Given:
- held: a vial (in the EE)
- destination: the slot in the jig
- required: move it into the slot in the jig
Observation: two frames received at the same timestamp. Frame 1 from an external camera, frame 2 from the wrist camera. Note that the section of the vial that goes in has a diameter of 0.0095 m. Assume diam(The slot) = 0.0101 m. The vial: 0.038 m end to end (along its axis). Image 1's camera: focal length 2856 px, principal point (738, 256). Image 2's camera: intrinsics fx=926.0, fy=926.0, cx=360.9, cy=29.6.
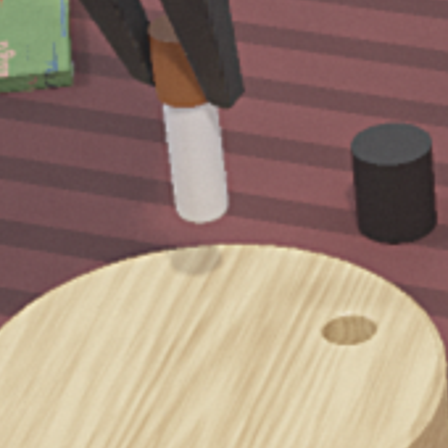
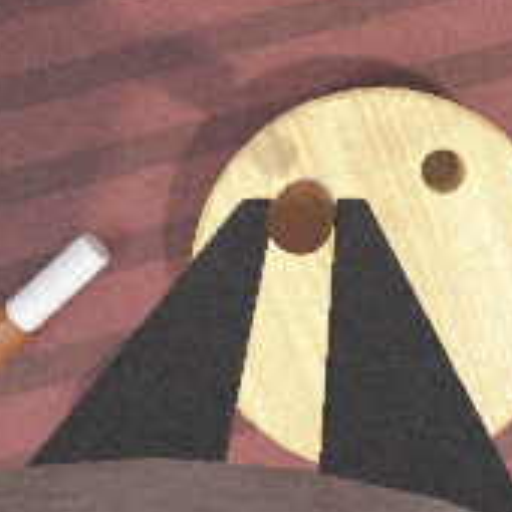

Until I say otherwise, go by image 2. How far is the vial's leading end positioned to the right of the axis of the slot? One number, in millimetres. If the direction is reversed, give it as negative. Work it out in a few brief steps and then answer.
Tip at (312, 195), slot at (443, 171)
Gap along the axis ≈ 18.8 mm
Pushed straight in, it lands at (316, 186)
Its miss has a component of 126.5 px to the left
Scale that way ≈ 4.37 px/mm
Offset = 126.5 / 4.37 = 28.9 mm
Answer: -28.9
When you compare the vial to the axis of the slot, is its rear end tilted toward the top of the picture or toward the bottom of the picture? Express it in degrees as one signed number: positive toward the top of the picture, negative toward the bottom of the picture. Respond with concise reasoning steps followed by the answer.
Tip at (312, 195)
30 mm back along its center line: (303, 214)
If it were straight, that would be at (303, 214)
The difference has a component of 0.0 px toward the bottom of the picture
At about 5.74 px/mm, that's 0.0 / 5.74 = 0.0 mm
Its rear end leans asin(0.0 / 30) = 0° that way
Answer: 0
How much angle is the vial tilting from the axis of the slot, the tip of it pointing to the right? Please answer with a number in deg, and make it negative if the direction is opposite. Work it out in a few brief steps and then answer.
Tip at (312, 195)
30 mm back along its center line: (303, 214)
If it were straight, that would be at (303, 214)
The difference has a component of 0.0 px to the left
At about 5.67 px/mm, that's 0.0 / 5.67 = 0.0 mm
Its rear end leans asin(0.0 / 30) = 0° that way
Answer: 0
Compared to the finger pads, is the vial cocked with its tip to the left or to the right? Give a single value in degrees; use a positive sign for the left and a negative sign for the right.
0
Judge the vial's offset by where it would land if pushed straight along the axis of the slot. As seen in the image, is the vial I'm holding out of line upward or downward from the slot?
downward
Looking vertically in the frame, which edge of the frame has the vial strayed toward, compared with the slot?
The bottom edge
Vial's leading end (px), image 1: (202, 209)
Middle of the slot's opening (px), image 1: (349, 328)
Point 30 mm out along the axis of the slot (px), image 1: (336, 191)
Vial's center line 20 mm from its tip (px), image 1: (191, 116)
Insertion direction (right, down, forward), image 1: [0.00, 0.83, 0.56]
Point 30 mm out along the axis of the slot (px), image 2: (456, 183)
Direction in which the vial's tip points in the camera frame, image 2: [0.00, 0.07, 1.00]
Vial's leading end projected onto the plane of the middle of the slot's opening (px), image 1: (213, 293)
